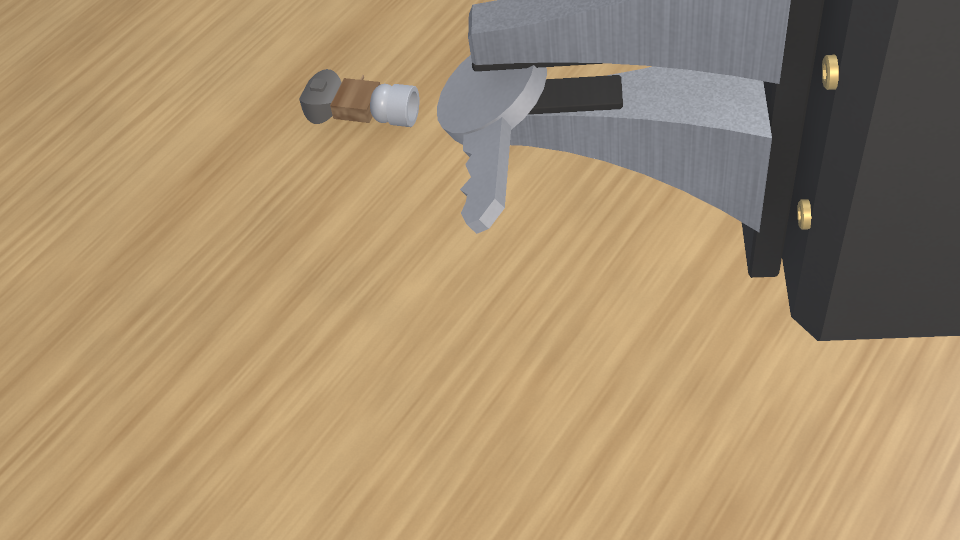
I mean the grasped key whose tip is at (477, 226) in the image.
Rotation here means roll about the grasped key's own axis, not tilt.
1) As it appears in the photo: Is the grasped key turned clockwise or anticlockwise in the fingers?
anticlockwise
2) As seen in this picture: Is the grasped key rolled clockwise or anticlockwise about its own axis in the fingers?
anticlockwise
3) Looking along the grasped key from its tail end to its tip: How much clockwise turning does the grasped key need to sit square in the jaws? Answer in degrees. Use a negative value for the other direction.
-30.5
